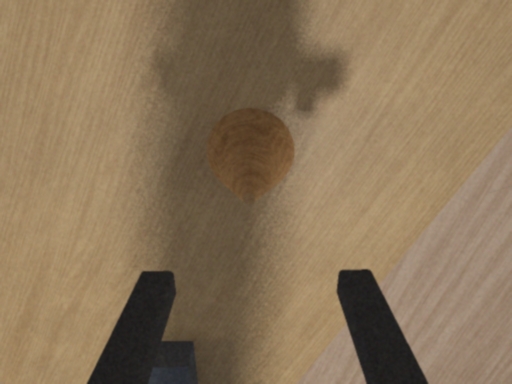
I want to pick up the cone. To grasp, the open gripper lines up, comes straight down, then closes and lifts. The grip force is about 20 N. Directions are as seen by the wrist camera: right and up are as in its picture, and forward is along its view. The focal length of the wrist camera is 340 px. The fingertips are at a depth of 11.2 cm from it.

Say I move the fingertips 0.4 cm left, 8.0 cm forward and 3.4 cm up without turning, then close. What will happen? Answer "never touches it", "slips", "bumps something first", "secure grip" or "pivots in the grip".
secure grip

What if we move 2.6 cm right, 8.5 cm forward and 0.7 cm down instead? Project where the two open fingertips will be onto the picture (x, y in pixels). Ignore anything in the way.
(254, 255) and (346, 255)

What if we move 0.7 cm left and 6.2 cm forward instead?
(189, 250) and (293, 249)

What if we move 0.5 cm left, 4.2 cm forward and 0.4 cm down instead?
(186, 265) and (304, 264)

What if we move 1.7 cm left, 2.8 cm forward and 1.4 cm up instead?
(149, 229) and (278, 228)

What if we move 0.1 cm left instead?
(173, 282) and (334, 280)

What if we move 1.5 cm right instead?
(220, 282) and (381, 280)

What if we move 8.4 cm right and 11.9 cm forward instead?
(340, 235) and (418, 234)

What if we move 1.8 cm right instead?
(231, 282) and (393, 280)
